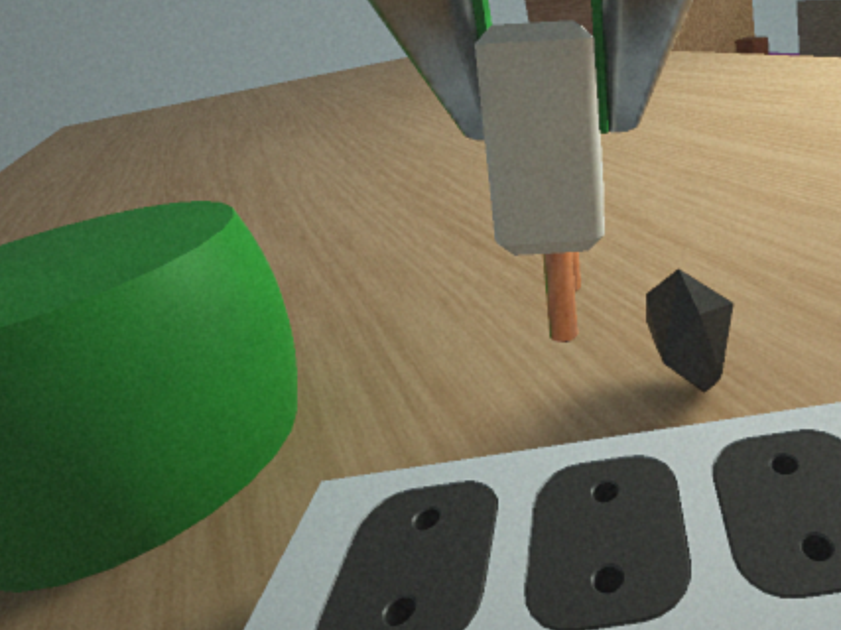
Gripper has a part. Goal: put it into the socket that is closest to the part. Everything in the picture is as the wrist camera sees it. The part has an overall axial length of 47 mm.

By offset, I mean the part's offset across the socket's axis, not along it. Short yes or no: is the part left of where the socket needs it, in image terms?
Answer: No

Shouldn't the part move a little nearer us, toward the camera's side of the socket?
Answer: Yes

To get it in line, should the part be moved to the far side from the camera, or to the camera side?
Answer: To the camera side, 4.4 mm.

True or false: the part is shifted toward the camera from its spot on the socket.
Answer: False

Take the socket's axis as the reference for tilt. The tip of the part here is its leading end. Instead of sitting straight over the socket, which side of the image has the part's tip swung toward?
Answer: Left

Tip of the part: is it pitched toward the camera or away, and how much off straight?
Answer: Toward, 5°
